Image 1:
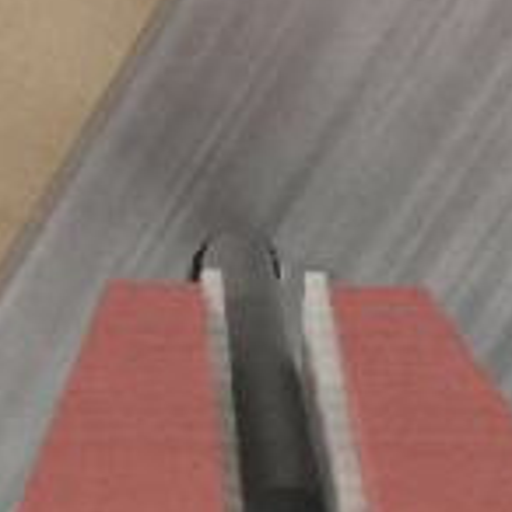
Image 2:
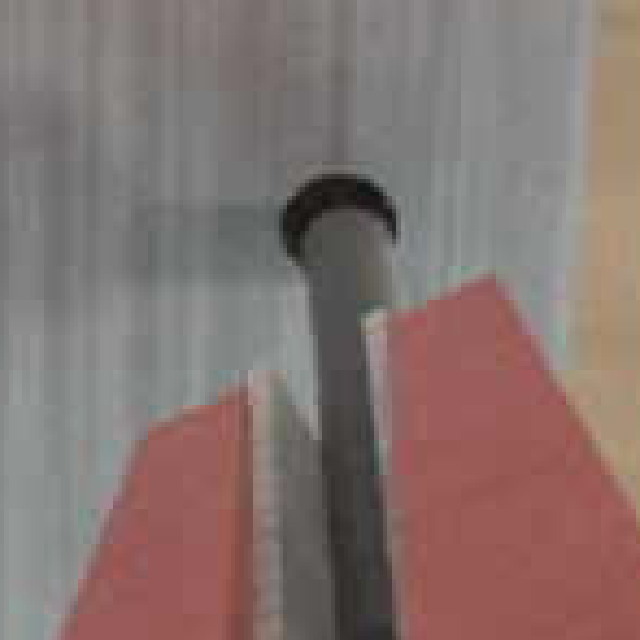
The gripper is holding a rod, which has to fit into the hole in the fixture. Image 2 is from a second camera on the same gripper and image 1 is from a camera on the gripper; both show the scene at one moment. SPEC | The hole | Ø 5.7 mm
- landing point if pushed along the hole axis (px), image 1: [236, 261]
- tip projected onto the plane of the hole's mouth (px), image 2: [346, 243]
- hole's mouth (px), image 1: [235, 276]
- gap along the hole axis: 0.3 mm

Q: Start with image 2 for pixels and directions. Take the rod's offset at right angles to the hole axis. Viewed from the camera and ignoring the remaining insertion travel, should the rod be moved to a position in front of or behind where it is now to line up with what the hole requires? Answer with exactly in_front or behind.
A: in_front

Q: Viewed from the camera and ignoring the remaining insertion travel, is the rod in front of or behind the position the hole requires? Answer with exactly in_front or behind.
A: behind
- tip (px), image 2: [346, 245]
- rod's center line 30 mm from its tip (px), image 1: [281, 510]
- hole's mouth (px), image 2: [338, 227]
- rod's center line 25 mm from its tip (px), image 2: [384, 563]

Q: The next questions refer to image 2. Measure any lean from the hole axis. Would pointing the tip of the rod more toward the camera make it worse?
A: Yes
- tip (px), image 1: [237, 263]
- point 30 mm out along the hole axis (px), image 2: [385, 590]
